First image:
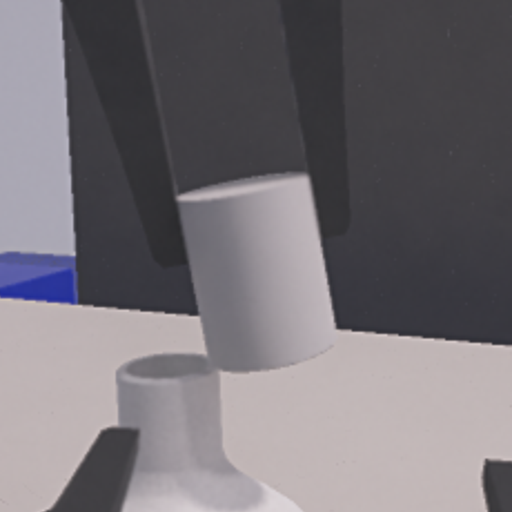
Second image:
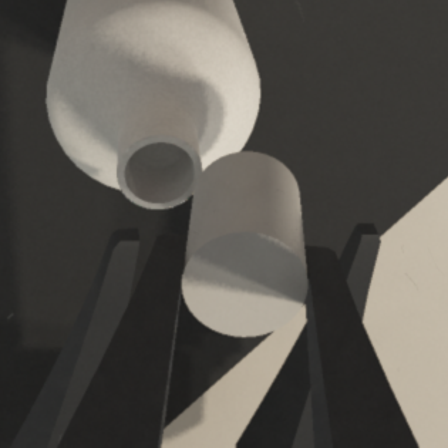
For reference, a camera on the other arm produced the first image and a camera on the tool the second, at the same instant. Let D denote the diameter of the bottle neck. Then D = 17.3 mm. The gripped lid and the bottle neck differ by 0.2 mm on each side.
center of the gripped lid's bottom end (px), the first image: (273, 350)
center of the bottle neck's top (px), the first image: (167, 366)
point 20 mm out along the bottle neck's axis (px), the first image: (162, 249)
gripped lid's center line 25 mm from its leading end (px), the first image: (246, 203)
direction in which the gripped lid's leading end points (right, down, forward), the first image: [0.17, 0.98, 0.12]
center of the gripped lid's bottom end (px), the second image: (246, 197)
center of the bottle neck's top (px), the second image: (159, 173)
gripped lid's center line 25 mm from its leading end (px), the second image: (245, 274)
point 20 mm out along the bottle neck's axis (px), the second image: (163, 231)
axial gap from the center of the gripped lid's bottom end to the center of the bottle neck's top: 2.8 mm
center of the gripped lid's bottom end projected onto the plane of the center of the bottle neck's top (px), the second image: (244, 190)
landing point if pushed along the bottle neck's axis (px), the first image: (273, 366)

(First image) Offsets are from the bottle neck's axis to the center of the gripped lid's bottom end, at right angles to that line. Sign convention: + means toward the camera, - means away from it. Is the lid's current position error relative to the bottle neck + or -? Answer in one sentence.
The error is +.

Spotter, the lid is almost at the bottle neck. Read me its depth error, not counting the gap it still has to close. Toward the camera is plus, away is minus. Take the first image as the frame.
+4.2 mm

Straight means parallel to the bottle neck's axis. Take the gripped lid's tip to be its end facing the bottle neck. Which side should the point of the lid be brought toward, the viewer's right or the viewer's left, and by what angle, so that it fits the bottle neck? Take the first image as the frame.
The viewer's left, 8°

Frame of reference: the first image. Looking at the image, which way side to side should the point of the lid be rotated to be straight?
Left

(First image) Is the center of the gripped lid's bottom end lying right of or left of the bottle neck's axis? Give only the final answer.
right

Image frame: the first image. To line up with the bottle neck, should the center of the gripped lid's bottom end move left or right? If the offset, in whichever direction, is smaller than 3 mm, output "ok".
left
